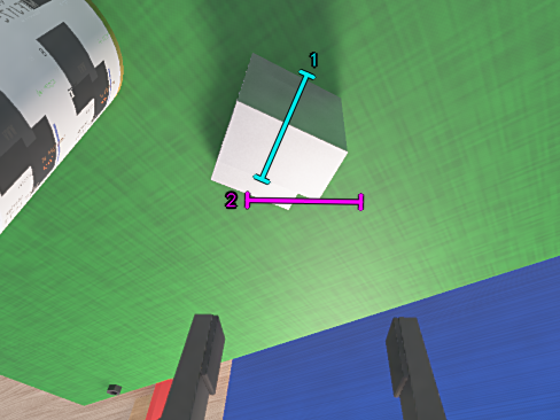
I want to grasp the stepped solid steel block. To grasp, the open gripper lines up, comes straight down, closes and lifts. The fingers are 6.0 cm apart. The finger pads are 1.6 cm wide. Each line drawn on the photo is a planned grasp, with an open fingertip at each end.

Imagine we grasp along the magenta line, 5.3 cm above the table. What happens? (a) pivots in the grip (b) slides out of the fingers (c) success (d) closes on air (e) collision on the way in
b
